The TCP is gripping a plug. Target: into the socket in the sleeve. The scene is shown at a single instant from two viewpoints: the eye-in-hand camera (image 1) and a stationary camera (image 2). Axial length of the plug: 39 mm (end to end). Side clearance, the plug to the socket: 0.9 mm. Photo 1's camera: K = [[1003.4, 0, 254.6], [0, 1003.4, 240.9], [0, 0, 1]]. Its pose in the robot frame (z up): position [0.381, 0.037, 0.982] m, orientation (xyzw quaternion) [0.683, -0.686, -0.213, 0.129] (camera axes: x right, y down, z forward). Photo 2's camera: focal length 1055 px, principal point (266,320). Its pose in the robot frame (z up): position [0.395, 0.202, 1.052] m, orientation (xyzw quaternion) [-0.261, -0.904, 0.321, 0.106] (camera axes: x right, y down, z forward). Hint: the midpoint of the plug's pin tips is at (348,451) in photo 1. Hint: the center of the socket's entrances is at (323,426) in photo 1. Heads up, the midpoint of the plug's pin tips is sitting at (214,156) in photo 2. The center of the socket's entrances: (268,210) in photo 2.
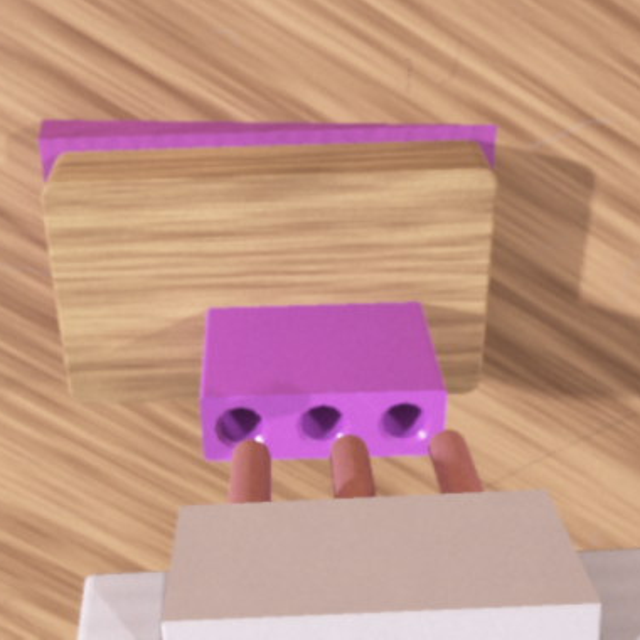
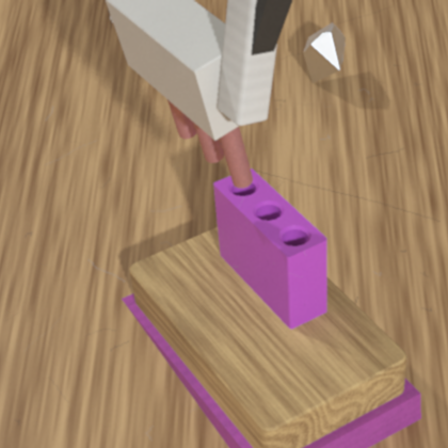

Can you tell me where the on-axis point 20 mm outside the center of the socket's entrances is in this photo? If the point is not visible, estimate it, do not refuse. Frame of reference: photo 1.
(332,523)
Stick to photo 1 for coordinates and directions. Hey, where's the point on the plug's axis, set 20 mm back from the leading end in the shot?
(363,548)
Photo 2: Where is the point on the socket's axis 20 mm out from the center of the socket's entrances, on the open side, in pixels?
(265,145)
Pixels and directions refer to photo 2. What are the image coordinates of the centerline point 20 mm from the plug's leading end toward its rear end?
(194,89)
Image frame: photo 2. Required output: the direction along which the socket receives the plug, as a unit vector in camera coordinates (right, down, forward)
[0.04, 0.71, 0.70]
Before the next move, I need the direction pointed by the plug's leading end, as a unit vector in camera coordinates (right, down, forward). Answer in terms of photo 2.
[0.18, 0.62, 0.76]
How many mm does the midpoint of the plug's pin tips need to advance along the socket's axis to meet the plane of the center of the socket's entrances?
21.2 mm
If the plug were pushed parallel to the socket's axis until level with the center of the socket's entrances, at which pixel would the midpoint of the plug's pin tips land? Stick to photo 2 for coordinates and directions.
(221,225)
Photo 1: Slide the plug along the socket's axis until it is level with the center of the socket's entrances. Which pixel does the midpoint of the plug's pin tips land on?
(336,353)
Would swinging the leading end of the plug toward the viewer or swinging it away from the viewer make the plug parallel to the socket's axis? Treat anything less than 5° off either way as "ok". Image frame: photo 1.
toward
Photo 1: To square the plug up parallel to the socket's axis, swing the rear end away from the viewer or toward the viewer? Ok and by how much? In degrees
10° away
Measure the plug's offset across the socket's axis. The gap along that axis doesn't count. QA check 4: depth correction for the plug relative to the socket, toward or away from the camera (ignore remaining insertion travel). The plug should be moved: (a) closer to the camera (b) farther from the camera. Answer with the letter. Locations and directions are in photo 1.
b
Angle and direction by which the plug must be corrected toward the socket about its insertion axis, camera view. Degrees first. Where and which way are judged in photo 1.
2° clockwise
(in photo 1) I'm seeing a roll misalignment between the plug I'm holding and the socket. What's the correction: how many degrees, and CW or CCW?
2° CW
